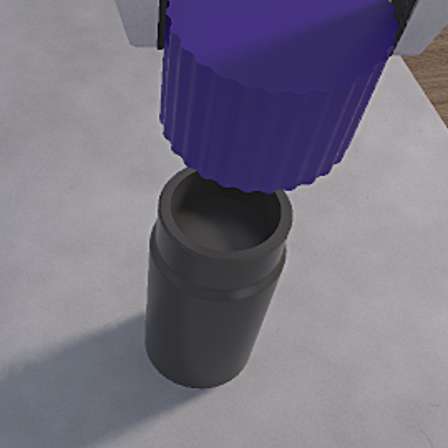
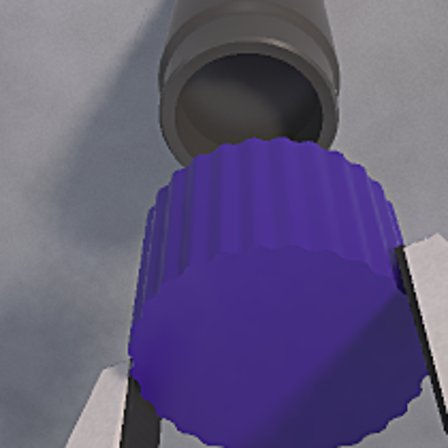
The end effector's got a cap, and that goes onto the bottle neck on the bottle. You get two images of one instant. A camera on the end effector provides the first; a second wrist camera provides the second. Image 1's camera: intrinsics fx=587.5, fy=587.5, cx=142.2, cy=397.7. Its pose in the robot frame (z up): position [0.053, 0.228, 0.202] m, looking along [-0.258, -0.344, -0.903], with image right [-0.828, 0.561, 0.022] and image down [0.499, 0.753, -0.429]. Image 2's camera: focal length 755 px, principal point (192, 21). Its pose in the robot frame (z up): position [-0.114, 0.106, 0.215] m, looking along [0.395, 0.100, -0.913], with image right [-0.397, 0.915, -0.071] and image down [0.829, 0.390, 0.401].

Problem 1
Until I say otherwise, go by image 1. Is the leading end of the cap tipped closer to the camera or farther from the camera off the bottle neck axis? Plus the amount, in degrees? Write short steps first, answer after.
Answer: If it were straight, the cap would be seen about 52° from end-on
It's seen about 49° from end-on
Its back end leans 52 - 49 = 3° closer to the camera, so its leading end points farther from the camera
Answer: 3° farther
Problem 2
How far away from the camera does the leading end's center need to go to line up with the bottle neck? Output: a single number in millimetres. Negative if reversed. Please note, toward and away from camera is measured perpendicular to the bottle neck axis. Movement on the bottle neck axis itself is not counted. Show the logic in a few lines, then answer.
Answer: Image 1: leading end at (255, 117), bottle neck at (225, 207)
Image 2: leading end at (270, 241), bottle neck at (248, 119)
Let g be the gap along the axis, d the offset away from image 1's camera, and s the offset to the right in image 1
s ≈ 2.5 mm
In image 1 it looks 20.4 mm out along the axis: 0.7 g + 0.72 d - 0.01 s = 20.4
In image 2 it looks 21.2 mm out along the axis: 0.52 g - 0.81 d - 0.27 s = 21.2
Solving: g = 34.3 mm, d = -5.0 mm
Answer: 5.0
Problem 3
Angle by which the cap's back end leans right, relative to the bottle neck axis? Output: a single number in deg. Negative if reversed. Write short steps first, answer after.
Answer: Leading end at (255, 117)
20 mm back along its center line: (275, 34)
If it were straight, that would be at (275, 30)
The difference has a component of 1.2 px right
At about 5.06 px/mm, that's 1.2 / 5.06 = 0.2 mm
Its back end leans asin(0.2 / 20) = 1° that way, so its leading end points left
Answer: 1
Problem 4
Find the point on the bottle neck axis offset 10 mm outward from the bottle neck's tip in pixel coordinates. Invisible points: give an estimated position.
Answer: (231, 180)
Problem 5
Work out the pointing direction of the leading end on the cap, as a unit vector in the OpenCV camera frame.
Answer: [-0.02, 0.38, 0.92]
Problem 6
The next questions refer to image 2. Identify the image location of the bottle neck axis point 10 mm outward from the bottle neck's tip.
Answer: (248, 145)
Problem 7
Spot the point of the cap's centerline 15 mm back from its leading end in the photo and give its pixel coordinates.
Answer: (274, 308)
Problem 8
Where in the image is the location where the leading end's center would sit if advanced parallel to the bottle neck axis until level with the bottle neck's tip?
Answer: (266, 135)
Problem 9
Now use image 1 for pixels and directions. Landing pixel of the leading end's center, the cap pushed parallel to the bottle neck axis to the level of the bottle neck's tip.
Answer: (231, 222)
